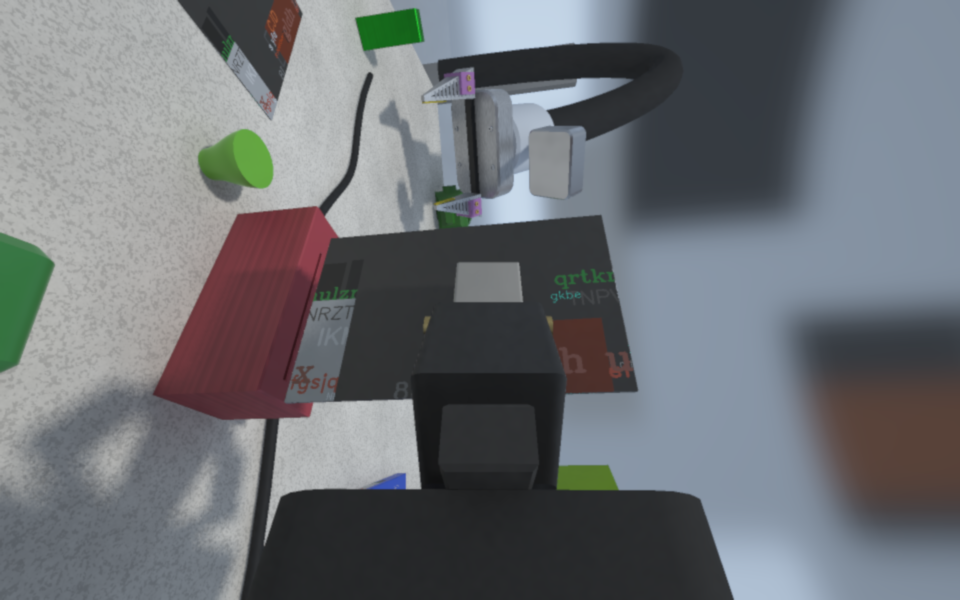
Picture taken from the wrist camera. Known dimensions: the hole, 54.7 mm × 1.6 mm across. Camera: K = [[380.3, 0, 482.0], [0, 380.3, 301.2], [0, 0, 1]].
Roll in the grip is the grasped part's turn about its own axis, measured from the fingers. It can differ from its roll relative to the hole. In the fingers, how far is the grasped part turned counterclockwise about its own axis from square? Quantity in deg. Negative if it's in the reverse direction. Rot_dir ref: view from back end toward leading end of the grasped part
10

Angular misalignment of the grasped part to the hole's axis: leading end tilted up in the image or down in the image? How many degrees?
0°

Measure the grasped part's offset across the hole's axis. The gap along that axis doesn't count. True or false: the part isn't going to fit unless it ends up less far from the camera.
False

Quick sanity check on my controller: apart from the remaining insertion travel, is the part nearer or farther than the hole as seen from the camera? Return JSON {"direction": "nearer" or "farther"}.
{"direction": "nearer"}

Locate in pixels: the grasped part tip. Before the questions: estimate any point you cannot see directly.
[310, 310]

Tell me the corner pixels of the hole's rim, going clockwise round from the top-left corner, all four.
[320, 253], [322, 256], [286, 378], [284, 376]

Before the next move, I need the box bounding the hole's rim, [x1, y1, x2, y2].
[284, 253, 322, 378]

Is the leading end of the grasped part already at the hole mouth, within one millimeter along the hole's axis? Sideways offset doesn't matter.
no

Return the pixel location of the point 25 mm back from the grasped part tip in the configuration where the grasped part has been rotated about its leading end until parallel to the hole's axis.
[393, 305]

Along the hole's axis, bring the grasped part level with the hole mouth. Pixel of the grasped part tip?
[244, 315]
